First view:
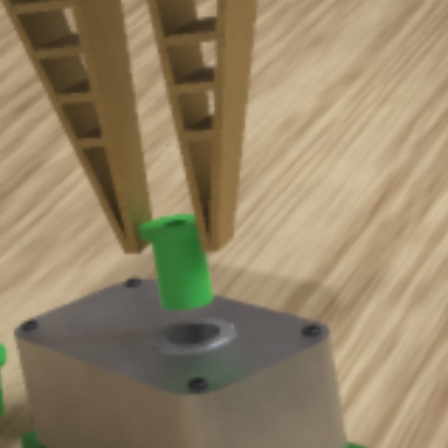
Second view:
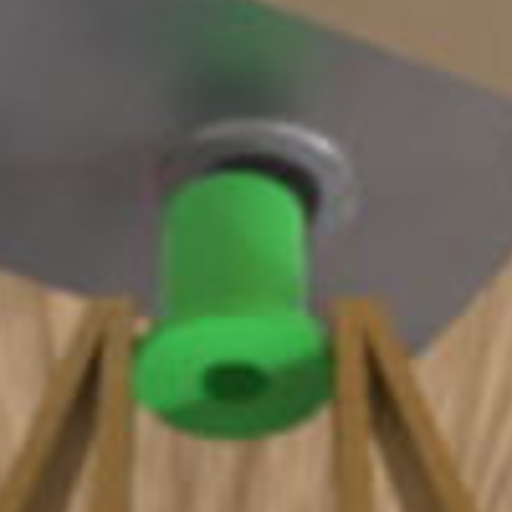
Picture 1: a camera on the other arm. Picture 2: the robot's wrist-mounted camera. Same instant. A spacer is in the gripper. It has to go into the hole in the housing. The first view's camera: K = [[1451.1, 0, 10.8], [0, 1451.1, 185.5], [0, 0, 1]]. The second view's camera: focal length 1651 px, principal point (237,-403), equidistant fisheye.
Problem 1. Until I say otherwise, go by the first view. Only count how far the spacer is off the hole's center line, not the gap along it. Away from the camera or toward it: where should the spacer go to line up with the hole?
Toward it
